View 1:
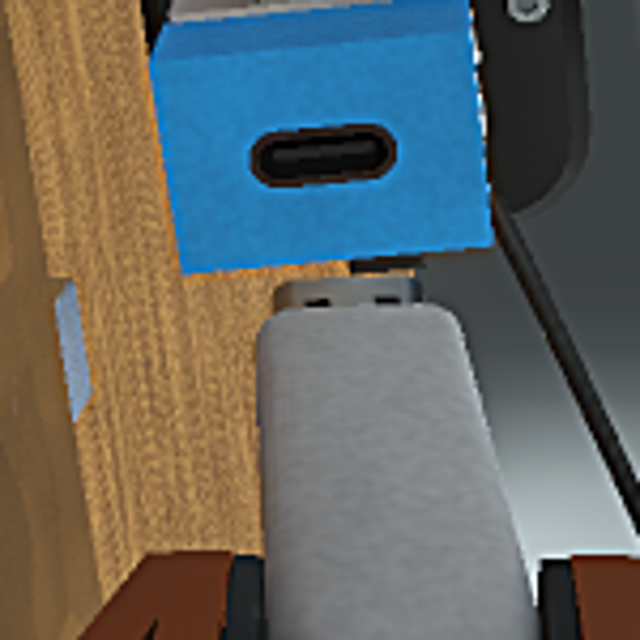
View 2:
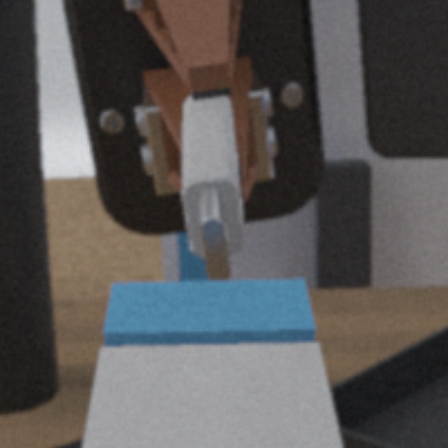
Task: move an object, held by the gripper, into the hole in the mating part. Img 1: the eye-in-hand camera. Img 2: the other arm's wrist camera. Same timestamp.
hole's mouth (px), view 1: [323, 155]
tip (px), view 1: [348, 296]
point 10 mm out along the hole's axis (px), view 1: [315, 218]
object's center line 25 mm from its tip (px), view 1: [390, 569]
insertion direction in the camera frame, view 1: [0.03, -0.31, 0.95]
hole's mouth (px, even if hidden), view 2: [210, 393]
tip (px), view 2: [215, 251]
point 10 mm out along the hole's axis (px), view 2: [209, 333]
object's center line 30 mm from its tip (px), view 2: [210, 135]
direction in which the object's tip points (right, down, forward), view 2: [0.00, 0.48, -0.88]
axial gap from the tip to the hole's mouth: 23 mm
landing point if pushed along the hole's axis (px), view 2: [220, 367]
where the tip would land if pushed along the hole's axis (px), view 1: [360, 139]
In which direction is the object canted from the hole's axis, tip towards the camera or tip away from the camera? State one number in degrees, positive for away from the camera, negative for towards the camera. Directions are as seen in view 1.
1
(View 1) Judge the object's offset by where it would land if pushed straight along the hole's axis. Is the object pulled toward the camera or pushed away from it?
pulled
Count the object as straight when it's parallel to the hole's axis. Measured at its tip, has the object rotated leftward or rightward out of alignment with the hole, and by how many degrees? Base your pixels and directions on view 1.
Leftward, 6°
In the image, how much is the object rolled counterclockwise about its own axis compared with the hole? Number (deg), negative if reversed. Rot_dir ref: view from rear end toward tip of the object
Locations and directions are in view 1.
-6
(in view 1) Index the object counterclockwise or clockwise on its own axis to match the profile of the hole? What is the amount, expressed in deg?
counterclockwise, 6°
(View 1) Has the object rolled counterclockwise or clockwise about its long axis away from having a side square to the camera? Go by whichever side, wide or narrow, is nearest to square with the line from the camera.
clockwise
